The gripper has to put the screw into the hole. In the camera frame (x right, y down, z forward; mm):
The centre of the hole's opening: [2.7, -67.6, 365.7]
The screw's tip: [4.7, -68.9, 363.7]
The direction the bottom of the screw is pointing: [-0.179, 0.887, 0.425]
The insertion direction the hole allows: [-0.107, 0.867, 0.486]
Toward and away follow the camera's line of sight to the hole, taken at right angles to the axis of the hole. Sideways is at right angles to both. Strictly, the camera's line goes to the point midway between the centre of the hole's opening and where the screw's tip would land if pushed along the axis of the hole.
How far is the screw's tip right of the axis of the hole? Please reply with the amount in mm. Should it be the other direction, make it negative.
1.8
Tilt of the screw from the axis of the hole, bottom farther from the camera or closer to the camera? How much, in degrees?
3.8° closer
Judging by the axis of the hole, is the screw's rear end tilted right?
Yes
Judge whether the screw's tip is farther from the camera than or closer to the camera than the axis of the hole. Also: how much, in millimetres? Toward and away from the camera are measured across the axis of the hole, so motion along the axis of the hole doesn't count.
1.0 mm closer
